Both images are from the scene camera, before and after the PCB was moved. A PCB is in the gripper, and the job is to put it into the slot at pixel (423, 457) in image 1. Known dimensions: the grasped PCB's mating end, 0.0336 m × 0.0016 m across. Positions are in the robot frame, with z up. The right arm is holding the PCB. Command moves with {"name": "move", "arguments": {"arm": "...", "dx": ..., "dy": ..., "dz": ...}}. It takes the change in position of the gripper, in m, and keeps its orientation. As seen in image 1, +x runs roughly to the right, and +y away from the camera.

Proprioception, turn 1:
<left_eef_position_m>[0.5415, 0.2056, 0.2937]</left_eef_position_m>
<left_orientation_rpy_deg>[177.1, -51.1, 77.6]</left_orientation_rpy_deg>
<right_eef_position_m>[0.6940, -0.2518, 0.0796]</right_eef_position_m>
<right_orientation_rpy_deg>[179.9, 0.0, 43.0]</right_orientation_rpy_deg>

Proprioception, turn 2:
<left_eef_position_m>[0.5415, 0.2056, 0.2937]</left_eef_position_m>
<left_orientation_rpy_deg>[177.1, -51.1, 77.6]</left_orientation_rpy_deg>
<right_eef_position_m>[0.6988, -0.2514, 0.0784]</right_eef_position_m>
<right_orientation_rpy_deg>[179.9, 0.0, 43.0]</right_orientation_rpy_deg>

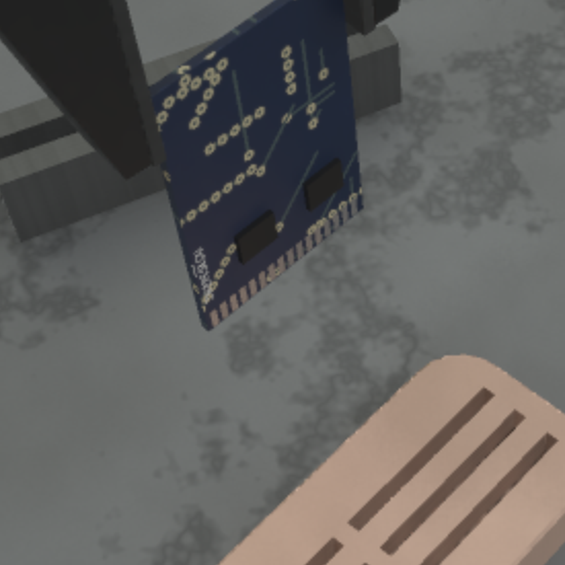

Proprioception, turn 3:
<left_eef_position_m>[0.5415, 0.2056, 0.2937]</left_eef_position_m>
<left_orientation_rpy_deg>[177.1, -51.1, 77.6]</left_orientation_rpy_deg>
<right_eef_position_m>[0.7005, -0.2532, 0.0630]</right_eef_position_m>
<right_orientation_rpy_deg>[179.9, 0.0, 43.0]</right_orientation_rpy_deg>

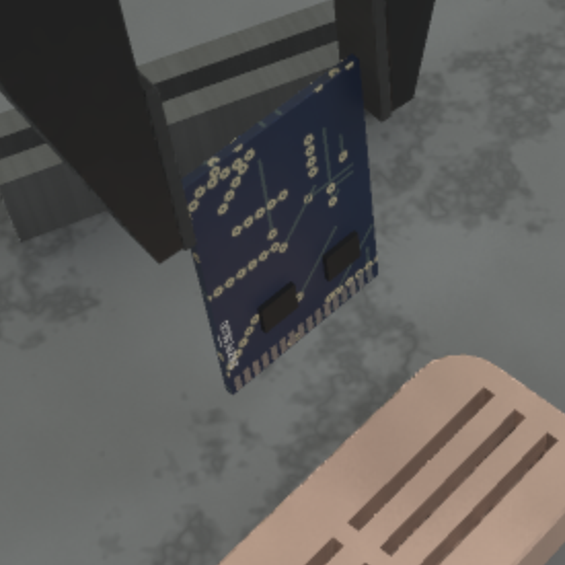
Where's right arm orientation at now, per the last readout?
[179.9, 0.0, 43.0]

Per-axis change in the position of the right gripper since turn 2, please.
[0.0017, -0.0018, -0.0154]
